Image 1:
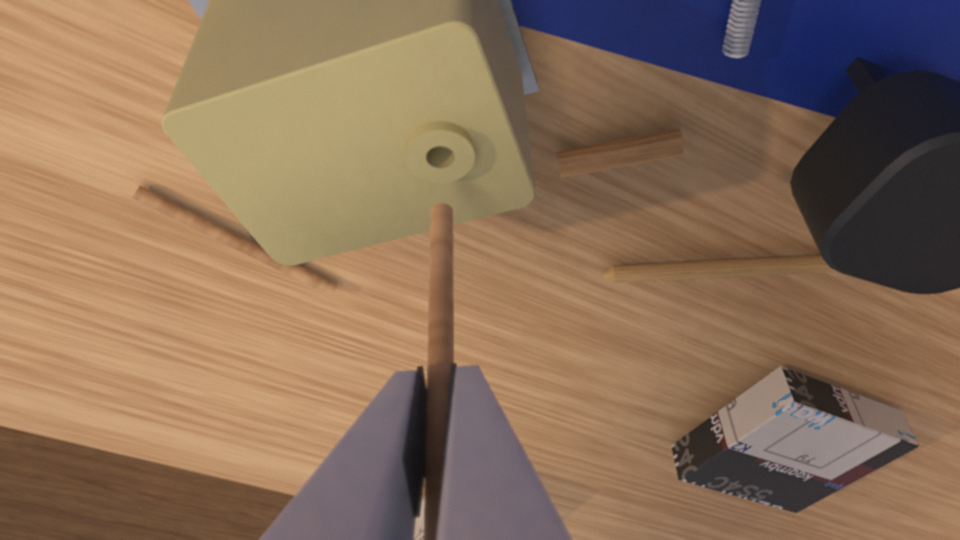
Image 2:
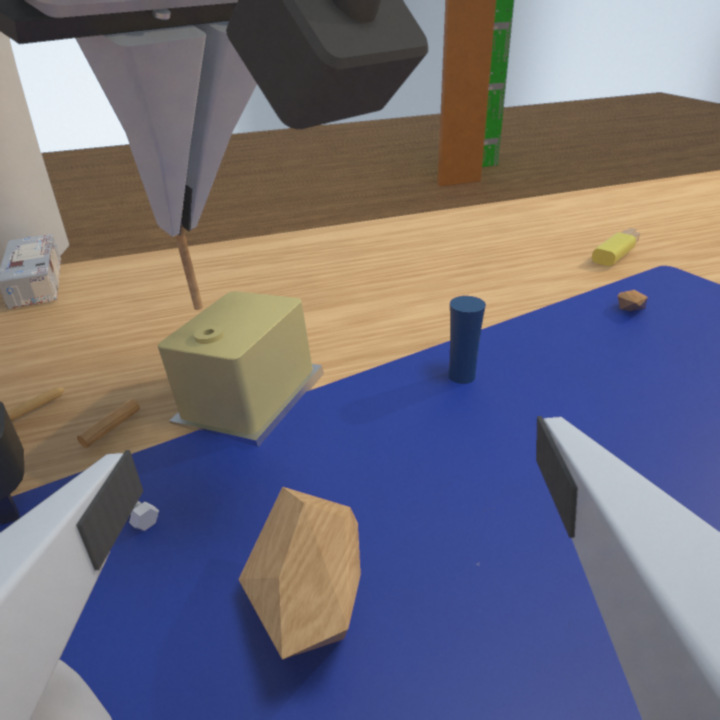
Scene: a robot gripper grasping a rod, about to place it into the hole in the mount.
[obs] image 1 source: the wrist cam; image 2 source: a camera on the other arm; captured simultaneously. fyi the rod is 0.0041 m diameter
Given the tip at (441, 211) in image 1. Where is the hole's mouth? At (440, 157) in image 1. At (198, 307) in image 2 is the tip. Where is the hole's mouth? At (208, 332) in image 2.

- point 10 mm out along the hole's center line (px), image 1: (440, 194)
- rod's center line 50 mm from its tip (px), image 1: (440, 471)
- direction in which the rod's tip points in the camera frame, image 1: [-0.02, -0.76, 0.65]
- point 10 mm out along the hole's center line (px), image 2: (203, 312)
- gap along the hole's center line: 11.7 mm
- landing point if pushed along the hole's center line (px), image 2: (204, 330)
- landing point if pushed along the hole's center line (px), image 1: (441, 167)
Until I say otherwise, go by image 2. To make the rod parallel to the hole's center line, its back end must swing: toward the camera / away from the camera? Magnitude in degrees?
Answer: away, 0.4°
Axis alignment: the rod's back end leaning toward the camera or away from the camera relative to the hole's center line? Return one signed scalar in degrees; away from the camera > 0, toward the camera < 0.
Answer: -0.4
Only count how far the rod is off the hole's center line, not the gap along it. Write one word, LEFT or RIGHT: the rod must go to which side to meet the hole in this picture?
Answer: RIGHT
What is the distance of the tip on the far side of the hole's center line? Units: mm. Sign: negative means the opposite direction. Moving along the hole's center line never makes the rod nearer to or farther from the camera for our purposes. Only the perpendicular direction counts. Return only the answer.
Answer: 2.1
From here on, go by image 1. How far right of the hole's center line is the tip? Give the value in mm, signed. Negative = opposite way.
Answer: 0.3
